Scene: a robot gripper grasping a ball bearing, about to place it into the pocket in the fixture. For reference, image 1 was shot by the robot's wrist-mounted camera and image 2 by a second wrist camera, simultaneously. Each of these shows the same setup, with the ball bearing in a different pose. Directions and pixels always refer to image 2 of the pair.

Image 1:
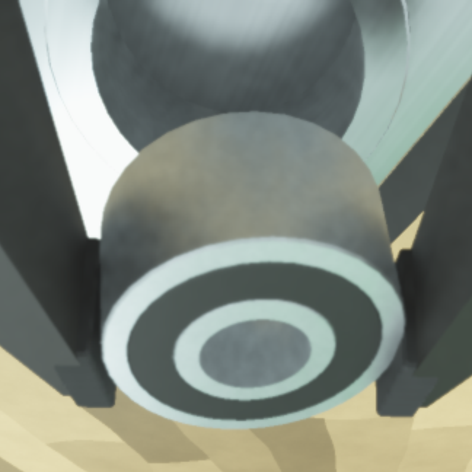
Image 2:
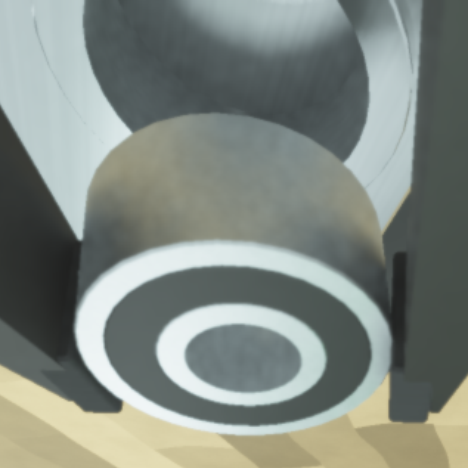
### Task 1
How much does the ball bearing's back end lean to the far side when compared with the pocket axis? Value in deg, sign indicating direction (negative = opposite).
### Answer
-6

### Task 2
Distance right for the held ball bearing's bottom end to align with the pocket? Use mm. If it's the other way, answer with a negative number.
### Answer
-3.7
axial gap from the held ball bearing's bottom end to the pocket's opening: 27.6 mm

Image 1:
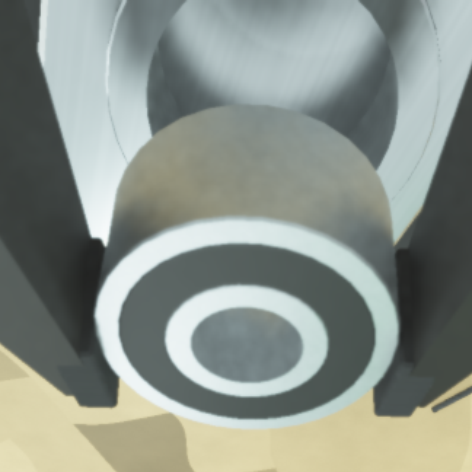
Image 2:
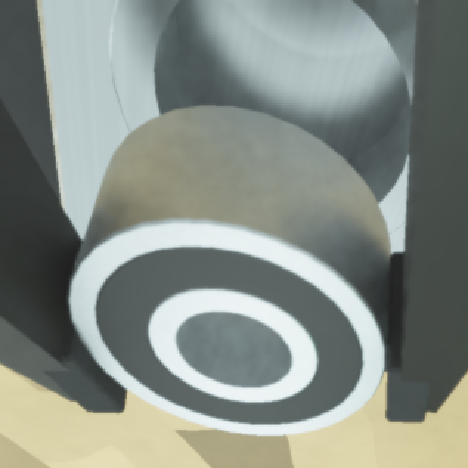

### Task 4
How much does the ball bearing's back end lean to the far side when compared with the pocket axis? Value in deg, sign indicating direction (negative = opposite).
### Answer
0

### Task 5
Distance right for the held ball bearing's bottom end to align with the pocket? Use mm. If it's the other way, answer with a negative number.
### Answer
1.9
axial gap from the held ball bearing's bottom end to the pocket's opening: 28.5 mm
